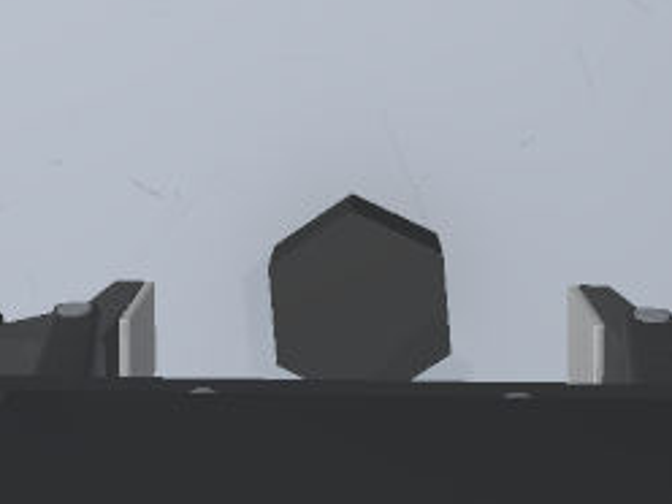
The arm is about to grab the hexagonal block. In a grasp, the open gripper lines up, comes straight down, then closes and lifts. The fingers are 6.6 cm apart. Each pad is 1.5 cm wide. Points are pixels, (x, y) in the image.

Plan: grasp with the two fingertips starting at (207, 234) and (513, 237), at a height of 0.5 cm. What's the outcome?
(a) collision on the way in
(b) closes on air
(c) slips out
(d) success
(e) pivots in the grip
d
